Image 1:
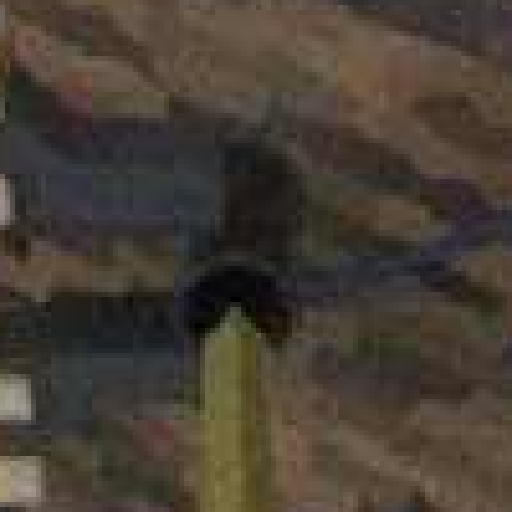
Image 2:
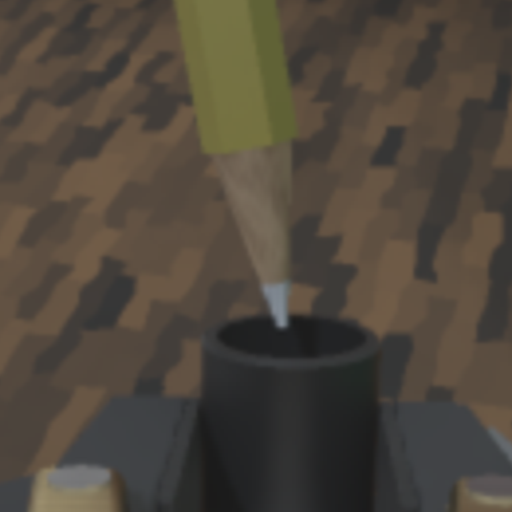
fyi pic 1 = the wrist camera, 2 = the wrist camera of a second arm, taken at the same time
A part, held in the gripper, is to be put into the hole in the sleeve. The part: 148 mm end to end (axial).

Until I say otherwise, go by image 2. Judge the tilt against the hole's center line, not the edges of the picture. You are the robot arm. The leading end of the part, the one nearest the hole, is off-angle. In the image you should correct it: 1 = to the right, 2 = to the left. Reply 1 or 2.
2

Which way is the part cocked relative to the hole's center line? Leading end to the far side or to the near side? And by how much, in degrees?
Near side, 2°

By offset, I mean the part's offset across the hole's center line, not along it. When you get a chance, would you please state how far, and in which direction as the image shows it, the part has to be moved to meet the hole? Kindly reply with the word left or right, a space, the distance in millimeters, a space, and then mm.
right 0.8 mm

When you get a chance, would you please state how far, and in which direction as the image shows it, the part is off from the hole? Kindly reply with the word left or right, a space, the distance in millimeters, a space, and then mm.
left 0.8 mm

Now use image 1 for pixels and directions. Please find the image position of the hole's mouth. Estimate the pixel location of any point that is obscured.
[235, 313]

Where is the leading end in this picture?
[235, 311]

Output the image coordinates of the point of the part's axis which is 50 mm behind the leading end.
[239, 454]

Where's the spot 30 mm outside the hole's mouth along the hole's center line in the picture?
[230, 433]

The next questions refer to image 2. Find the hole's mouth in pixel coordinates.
[291, 335]

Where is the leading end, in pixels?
[282, 326]

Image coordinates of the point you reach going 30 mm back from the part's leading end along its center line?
[226, 11]

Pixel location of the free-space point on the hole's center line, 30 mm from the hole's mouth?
[298, 17]

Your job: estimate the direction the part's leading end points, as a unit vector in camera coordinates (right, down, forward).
[0.17, 0.96, 0.23]

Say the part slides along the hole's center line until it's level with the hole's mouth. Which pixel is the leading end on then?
[282, 335]

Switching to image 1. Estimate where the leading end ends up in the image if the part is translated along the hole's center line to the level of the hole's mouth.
[235, 308]

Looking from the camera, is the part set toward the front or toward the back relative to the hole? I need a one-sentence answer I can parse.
It is set toward the front.
